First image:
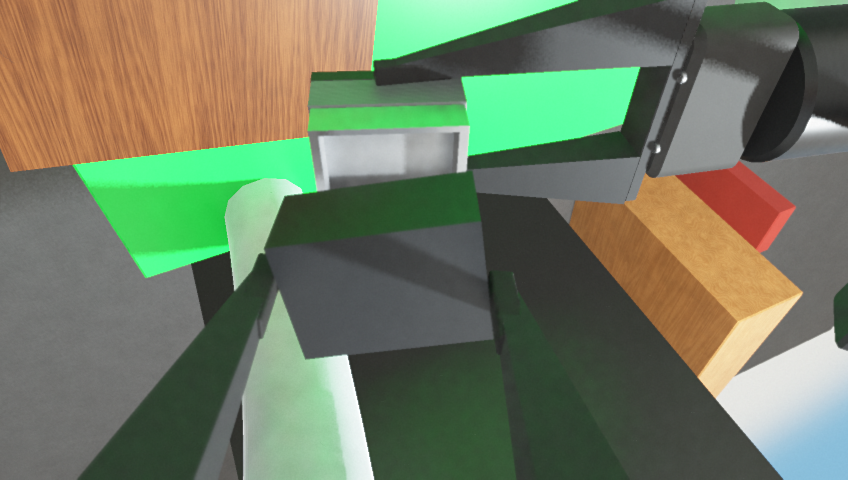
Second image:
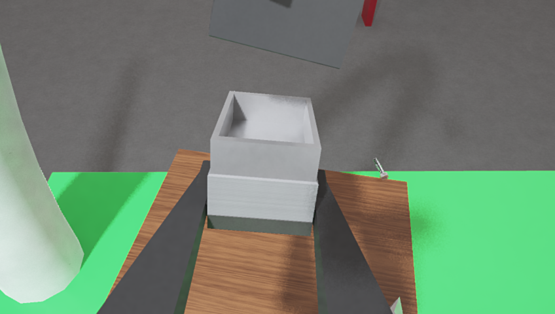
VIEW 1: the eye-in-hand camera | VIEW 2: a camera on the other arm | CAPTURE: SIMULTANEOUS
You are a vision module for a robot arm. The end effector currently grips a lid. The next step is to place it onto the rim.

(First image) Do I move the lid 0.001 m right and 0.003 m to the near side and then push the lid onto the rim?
Not yet. Tilt the lid's tail end 4 degrees right and 10 degrees to the far side, pivoting on its leading end. Roll it 9 degrees clockwise, as seen from its tail end. Then make that move, and guide it straight on.
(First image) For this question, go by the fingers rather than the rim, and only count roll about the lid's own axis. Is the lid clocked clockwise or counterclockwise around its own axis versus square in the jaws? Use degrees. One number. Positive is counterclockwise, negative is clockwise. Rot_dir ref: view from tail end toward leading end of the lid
14
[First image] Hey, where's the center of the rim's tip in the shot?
(390, 174)
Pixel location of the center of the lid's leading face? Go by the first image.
(389, 239)
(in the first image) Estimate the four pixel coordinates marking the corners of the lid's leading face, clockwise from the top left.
(284, 195), (472, 169), (484, 279), (318, 299)
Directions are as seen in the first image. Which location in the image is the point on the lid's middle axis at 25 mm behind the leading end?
(386, 287)
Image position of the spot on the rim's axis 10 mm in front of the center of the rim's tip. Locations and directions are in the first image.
(391, 191)
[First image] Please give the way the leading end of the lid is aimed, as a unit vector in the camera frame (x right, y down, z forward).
[0.00, -0.57, 0.82]
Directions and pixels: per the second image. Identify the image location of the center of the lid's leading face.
(265, 38)
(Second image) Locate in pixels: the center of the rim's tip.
(268, 115)
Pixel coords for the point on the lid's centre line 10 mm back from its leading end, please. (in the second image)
(272, 11)
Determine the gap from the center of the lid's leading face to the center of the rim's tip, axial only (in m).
0.031 m
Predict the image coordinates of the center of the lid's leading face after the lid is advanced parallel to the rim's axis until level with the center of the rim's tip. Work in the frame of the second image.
(260, 113)
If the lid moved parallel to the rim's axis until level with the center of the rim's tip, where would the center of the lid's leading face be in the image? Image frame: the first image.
(387, 181)
